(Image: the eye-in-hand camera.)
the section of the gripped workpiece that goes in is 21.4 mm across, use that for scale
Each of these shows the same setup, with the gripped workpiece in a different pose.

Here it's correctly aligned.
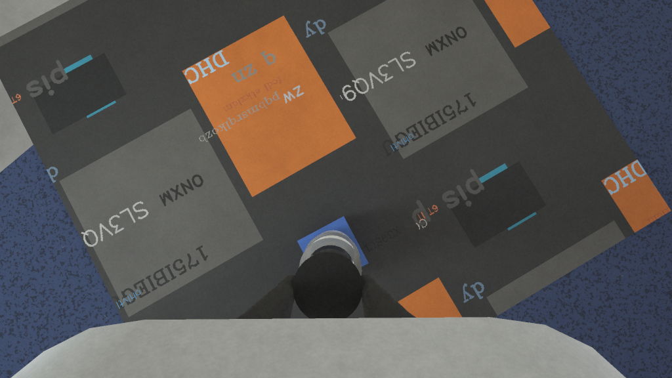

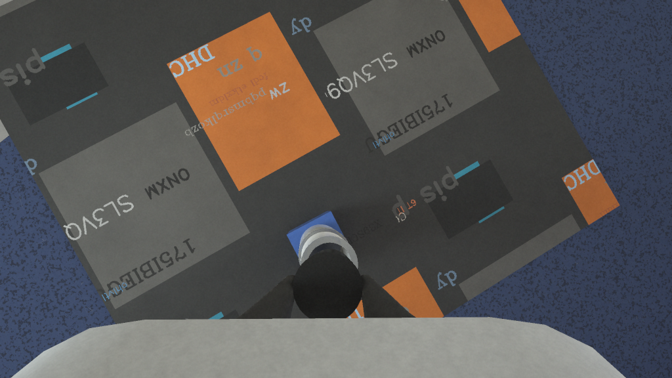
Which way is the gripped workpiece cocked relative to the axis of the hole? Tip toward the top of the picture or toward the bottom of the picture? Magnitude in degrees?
Down, 2°
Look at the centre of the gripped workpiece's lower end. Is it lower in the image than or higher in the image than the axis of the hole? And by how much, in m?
Higher, 0.0006 m
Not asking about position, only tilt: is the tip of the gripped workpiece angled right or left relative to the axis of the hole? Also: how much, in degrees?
Right, 5°
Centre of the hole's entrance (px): (329, 264)
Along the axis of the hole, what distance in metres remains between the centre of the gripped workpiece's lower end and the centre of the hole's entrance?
Can't tell exactly when looking along the axis: probably 0.0170 to 0.0370 m. A side view would settle it.

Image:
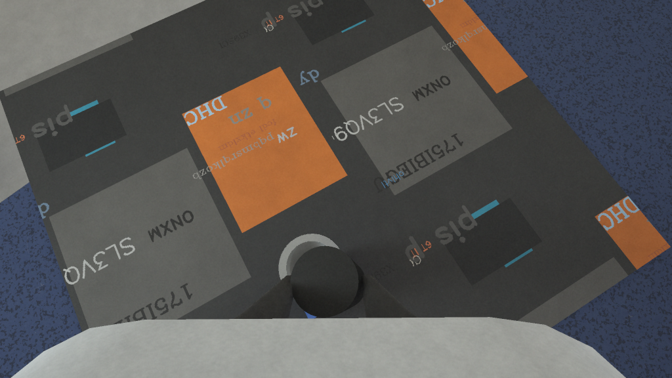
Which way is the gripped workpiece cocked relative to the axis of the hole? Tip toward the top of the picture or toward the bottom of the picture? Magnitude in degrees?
Up, 1°
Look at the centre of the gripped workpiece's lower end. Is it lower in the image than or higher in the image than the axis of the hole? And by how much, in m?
Lower, 0.0075 m
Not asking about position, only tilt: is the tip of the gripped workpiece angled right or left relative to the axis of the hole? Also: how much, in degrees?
Right, 10°
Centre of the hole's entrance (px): (311, 266)
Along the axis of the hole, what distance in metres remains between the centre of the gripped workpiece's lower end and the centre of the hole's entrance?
Can't tell exactly when looking along the axis: probably 0.0000 to 0.0110 m. A side view would settle it.

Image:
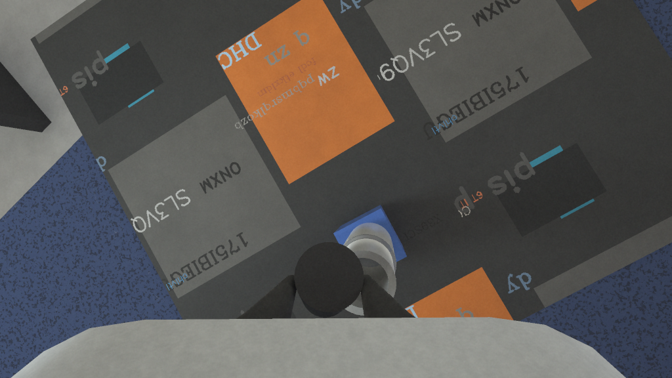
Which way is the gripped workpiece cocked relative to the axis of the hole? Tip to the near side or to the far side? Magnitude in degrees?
Far side, 26°
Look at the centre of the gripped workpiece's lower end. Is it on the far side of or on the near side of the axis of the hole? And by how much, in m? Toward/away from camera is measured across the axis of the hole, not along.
Far side, 0.0067 m
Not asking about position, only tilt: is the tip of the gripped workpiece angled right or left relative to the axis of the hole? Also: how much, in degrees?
Left, 2°
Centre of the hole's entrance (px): (363, 283)
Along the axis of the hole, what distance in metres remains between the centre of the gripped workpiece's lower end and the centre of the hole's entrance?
Can't tell exactly when looking along the axis: probably 0.0000 to 0.0180 m. A side view would settle it.

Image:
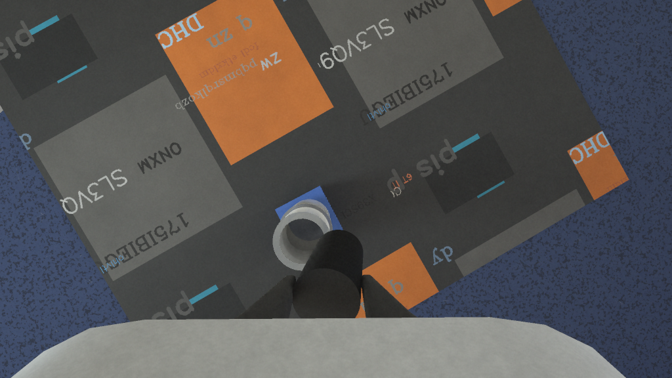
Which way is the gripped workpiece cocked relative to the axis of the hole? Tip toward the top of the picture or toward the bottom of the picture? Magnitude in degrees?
Up, 15°
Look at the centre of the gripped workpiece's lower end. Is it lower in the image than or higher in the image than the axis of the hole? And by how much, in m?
Lower, 0.0008 m
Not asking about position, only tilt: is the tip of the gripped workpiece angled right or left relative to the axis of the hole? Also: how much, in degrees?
Right, 10°
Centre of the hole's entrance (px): (302, 241)
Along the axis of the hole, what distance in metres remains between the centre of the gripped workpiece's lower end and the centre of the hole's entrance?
Can't tell exactly when looking along the axis: probably 0.0150 to 0.0340 m. A side view would settle it.

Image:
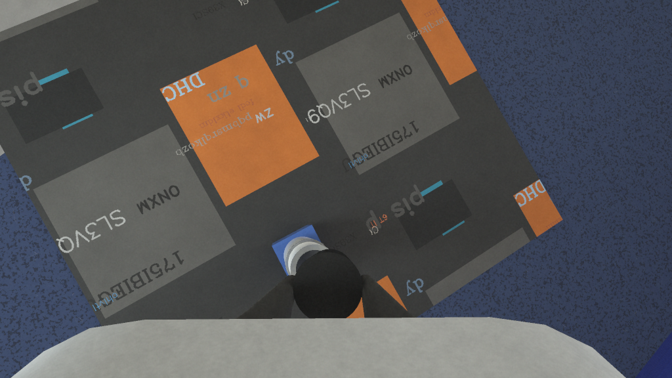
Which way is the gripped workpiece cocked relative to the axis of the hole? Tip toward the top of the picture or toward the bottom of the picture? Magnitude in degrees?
0°
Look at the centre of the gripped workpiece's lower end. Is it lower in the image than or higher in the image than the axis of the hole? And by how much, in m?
Higher, 0.0052 m
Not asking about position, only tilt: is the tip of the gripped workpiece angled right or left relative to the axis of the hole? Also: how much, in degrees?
Right, 9°
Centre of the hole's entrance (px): (314, 268)
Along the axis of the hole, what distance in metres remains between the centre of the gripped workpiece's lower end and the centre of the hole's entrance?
Can't tell exactly when looking along the axis: probably 0.0520 to 0.0750 m. A side view would settle it.

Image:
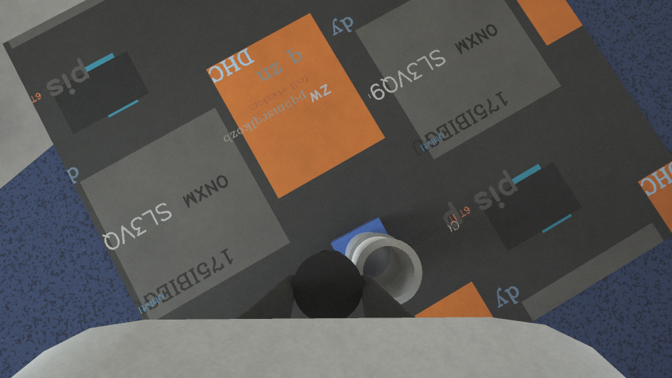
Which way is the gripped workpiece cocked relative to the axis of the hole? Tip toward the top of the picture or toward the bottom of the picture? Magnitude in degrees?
0°
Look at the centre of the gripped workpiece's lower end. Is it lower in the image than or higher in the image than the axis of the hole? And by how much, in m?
Lower, 0.0006 m
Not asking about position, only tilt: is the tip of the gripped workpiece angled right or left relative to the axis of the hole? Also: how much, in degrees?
0°
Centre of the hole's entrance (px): (388, 271)
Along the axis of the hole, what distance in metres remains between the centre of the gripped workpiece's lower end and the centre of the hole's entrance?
Can't tell exactly when looking along the axis: probably 0.0000 to 0.0100 m. A side view would settle it.

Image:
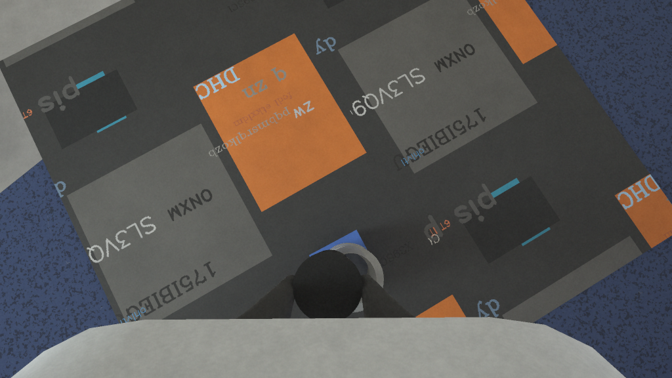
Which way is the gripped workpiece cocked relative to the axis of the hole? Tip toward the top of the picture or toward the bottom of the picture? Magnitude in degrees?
Up, 3°
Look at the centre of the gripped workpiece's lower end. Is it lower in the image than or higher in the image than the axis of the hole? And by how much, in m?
Higher, 0.0025 m
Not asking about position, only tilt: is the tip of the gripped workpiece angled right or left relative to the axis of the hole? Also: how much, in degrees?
0°
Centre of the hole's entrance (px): (351, 278)
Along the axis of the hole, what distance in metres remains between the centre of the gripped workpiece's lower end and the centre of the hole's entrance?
Can't tell exactly when looking along the axis: probably 0.0000 to 0.0150 m. A side view would settle it.
